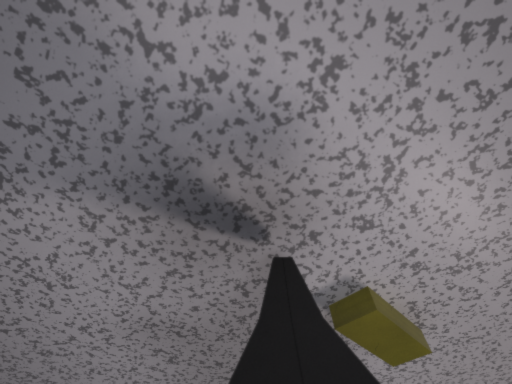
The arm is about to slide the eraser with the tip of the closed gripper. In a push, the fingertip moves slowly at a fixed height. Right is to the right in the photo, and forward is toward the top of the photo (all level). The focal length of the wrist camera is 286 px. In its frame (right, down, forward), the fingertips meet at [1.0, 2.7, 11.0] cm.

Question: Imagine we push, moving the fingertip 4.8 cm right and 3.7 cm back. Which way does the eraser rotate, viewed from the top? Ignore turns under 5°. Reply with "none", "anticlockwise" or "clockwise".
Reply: clockwise

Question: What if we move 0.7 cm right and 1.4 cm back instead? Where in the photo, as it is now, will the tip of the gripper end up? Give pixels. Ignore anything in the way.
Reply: [297, 284]

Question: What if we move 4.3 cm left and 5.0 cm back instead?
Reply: [187, 331]

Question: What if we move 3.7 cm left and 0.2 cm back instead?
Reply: [186, 265]
